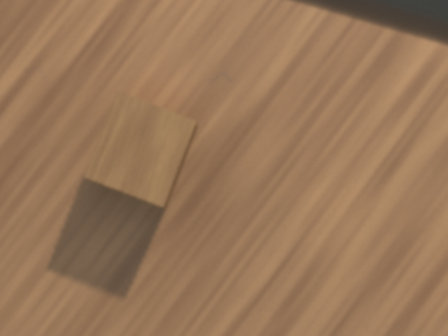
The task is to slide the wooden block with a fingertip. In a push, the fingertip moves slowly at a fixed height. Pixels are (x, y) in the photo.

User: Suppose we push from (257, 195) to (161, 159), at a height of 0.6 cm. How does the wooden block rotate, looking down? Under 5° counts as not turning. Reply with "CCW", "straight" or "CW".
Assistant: straight
